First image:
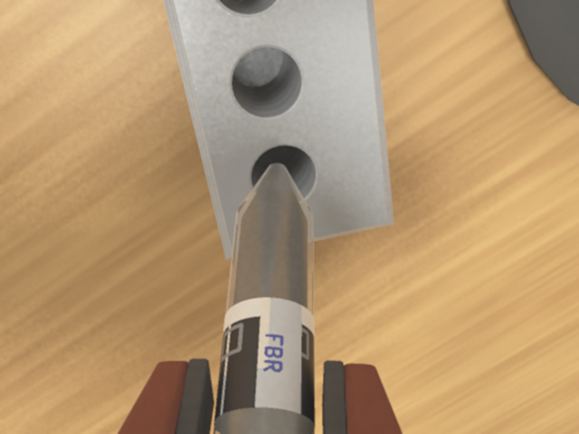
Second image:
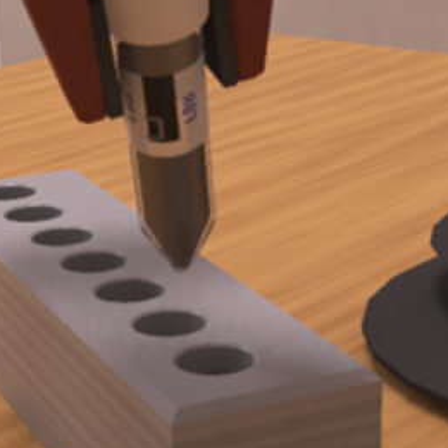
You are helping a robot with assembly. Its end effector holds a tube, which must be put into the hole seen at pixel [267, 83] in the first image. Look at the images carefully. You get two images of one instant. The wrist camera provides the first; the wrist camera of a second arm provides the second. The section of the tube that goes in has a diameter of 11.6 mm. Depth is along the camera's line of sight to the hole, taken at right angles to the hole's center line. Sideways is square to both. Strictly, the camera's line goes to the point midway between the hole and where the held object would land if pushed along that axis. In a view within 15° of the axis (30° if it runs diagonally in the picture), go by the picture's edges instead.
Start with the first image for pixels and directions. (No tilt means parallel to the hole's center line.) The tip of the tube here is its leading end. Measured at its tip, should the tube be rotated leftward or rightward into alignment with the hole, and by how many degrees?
Leftward, 17°
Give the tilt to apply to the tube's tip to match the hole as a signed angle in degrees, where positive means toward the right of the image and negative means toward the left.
-17°
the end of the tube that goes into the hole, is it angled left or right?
right
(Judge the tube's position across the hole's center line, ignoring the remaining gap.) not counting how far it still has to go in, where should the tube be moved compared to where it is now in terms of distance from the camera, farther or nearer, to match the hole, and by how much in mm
nearer, 10.1 mm
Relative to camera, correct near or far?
Near
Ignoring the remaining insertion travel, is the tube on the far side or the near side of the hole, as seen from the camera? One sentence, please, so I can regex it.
It is on the far side.
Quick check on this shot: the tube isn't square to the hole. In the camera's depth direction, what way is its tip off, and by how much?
Toward the camera, 21°
